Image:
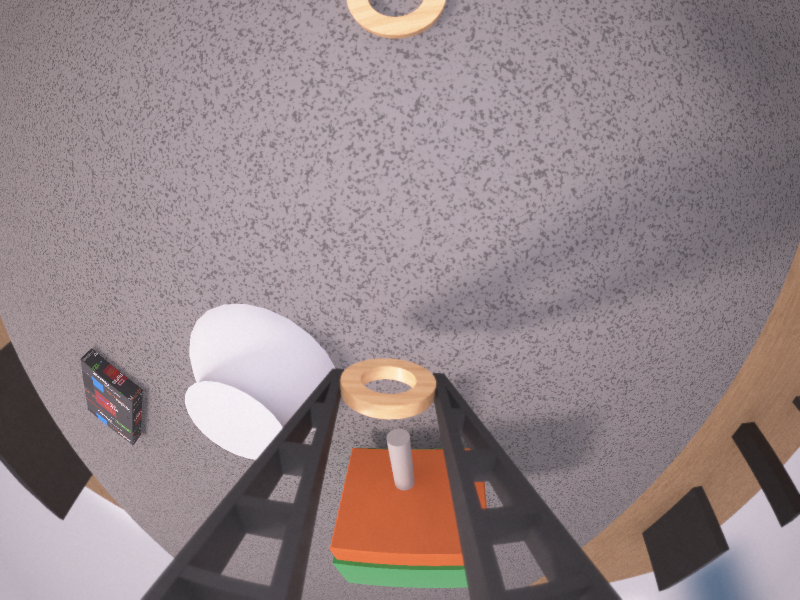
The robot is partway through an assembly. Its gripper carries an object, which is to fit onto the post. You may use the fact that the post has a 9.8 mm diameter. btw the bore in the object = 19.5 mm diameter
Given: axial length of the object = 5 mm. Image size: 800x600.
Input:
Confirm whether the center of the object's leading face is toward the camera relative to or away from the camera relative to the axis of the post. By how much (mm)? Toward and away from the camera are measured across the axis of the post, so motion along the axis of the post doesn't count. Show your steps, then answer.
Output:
Leading end at (387, 392), post at (398, 437)
Gap along the axis ≈ 29.9 mm
Pushed straight on, it lands at (395, 443)
Its miss has a component of 6.0 px toward the camera
Scale that way ≈ 1.83 px/mm
Offset = 6.0 / 1.83 = 3.3 mm
Answer: Toward, 3.3 mm

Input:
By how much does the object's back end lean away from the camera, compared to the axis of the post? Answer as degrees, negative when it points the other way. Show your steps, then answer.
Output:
If it were straight, the object would be seen about 47° from end-on
It's seen about 58° from end-on
Its back end leans 58 - 47 = 11° away from the camera, so its leading end points toward the camera
Answer: 11

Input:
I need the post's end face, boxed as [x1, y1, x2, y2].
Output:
[386, 428, 409, 446]

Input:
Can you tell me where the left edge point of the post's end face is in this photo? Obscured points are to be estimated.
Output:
(386, 438)

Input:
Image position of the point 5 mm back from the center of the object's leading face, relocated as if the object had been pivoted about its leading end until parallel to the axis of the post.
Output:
(386, 382)
